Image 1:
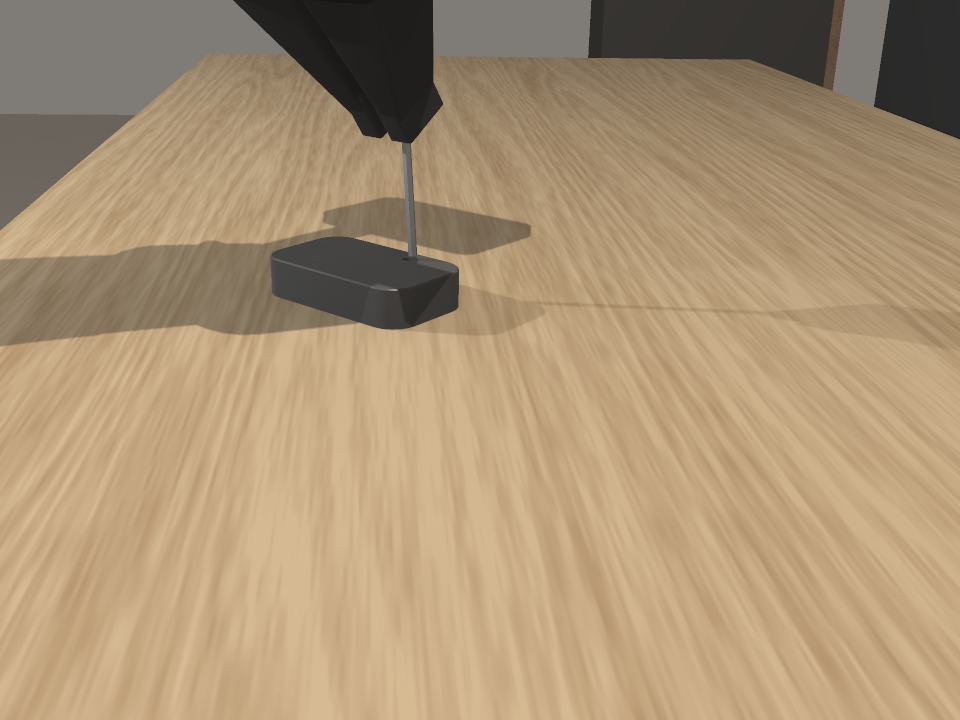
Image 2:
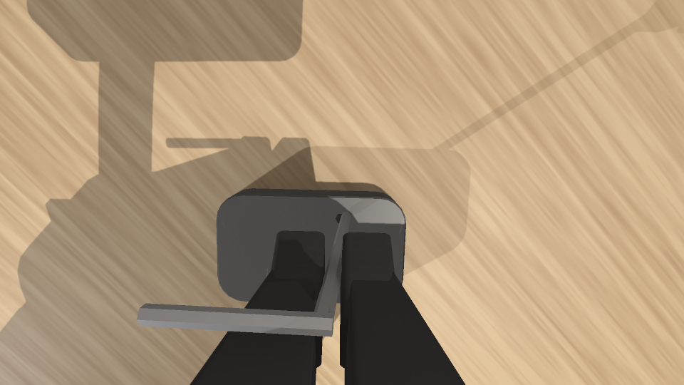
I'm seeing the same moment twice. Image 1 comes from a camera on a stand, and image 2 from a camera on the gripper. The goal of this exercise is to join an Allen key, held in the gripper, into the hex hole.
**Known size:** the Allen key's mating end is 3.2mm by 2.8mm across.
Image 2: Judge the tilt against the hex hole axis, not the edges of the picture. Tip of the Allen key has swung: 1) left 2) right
2

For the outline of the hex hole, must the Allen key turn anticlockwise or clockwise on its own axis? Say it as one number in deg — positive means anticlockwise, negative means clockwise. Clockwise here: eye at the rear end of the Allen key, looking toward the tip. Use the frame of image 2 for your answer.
0.0

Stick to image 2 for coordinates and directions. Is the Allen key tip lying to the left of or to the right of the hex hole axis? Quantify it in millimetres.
Right, 1.8 mm

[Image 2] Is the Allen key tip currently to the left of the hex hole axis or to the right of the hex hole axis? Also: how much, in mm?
Right, 1.8 mm

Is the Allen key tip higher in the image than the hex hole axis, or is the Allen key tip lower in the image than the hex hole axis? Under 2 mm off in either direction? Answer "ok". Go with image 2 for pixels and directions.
ok

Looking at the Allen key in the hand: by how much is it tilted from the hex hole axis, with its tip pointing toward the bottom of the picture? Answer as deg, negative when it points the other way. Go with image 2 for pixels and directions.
0.0

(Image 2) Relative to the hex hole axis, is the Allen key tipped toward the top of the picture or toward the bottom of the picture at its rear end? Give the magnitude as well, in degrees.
0.0 degrees
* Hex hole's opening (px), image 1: (406, 259)
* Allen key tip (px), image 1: (412, 256)
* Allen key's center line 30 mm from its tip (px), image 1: (408, 171)
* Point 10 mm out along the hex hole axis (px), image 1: (406, 231)
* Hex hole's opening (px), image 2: (340, 218)
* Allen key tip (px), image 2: (346, 215)
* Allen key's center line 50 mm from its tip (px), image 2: (335, 264)
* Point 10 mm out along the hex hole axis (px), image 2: (341, 225)
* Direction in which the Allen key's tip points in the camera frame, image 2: [0.06, -0.15, 0.99]
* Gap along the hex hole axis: 1.2 mm
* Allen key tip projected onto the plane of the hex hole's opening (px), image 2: (346, 214)
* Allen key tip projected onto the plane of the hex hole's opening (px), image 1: (412, 259)
